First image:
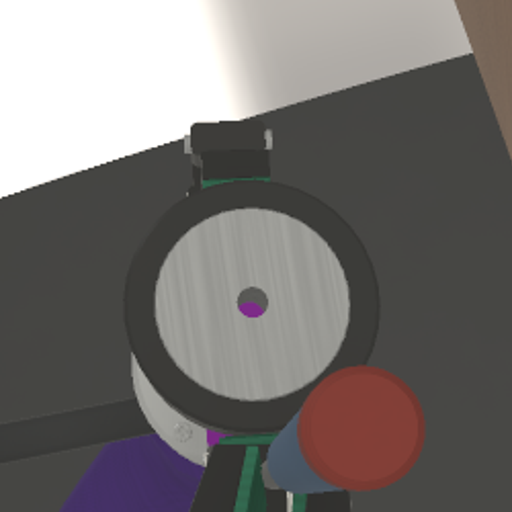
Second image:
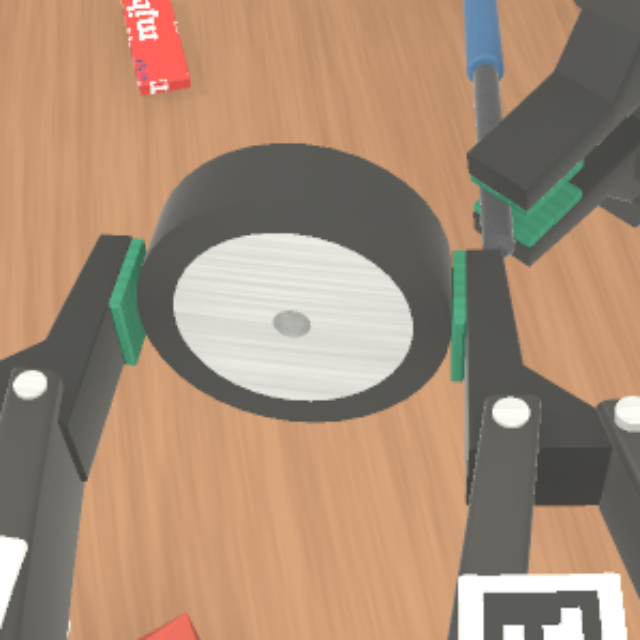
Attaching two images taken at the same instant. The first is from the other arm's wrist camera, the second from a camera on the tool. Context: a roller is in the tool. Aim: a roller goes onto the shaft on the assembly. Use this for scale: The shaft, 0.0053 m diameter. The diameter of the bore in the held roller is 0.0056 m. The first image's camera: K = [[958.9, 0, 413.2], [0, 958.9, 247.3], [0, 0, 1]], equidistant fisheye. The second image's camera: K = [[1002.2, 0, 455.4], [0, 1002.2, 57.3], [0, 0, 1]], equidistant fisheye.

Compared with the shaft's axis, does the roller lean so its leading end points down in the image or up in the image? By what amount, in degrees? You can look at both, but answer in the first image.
1° down

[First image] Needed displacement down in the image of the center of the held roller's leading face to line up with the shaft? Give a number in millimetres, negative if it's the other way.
+31

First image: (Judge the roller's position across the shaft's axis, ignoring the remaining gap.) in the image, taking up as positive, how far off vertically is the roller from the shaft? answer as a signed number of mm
+31 mm
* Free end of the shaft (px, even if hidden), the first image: (273, 474)
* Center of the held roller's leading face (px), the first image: (252, 302)
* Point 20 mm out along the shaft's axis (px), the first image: (267, 477)
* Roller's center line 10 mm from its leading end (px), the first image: (250, 312)
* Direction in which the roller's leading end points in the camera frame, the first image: [0.20, -0.25, -0.95]
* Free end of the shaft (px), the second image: (498, 252)
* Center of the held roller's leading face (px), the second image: (302, 260)
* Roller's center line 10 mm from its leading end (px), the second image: (295, 305)
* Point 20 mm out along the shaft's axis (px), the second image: (505, 344)
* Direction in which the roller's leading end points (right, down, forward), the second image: [0.00, -0.51, 0.86]
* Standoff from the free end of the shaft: 4 mm
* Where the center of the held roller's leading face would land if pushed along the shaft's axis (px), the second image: (305, 245)
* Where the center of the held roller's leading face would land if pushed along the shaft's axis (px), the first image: (253, 298)
